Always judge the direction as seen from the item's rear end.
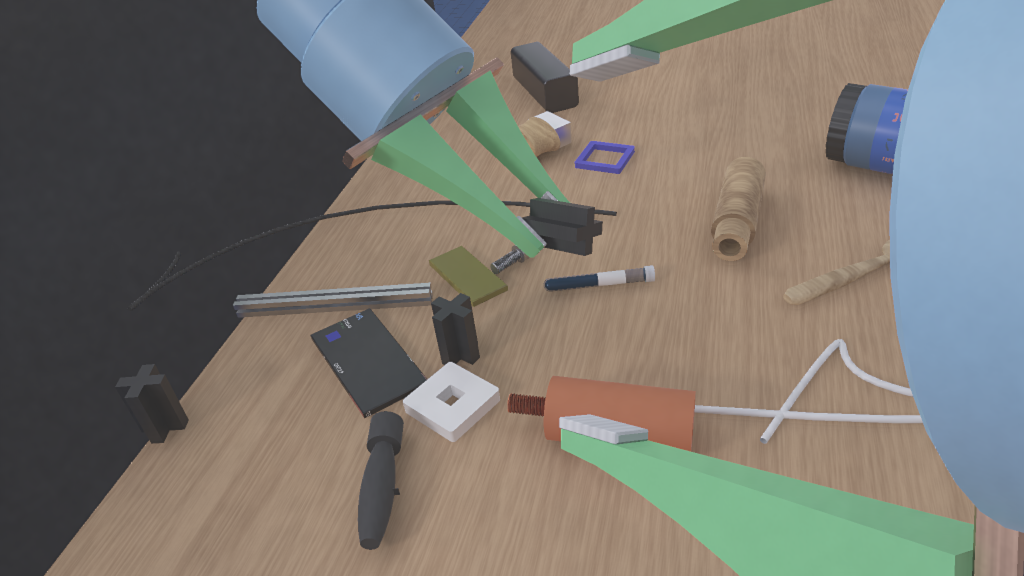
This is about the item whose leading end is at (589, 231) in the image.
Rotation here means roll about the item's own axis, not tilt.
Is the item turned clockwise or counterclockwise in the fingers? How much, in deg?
21 deg counterclockwise
